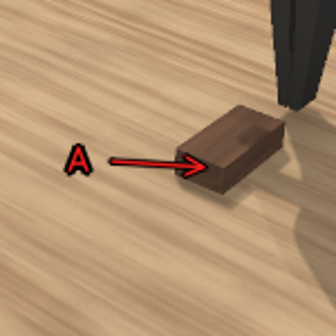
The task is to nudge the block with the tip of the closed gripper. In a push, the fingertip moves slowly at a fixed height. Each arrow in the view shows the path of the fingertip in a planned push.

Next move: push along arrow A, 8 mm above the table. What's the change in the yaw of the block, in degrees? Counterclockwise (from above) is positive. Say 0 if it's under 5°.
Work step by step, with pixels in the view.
The push goes from [111, 161] to [203, 167].
In the view, it goes mostly right.
The center of mass is at [231, 147].
The push's line passes below the center of mass.
Pushing right, below the center of mass, turns it counterclockwise.
Answer: 24
